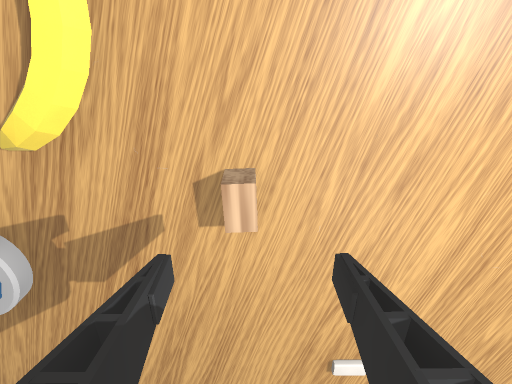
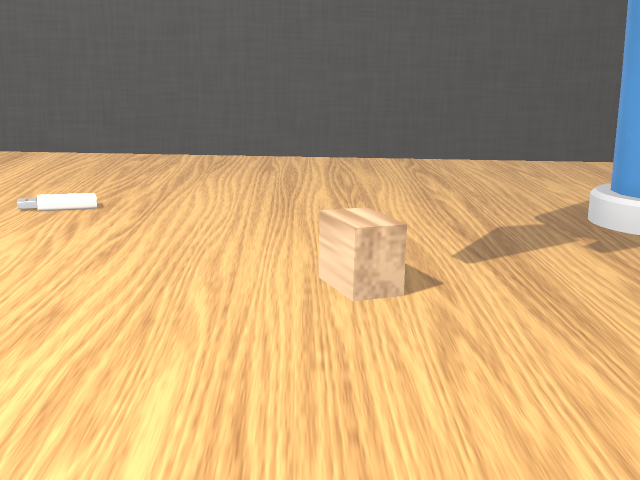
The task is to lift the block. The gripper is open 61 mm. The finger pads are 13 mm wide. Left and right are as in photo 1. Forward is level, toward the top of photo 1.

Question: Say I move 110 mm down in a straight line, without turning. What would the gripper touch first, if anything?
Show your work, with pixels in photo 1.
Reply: Path of the gripper's tip: (253, 267) to (253, 169)
Height above the table: 129 mm to 19 mm
Nothing is in the way.
Answer: Nothing
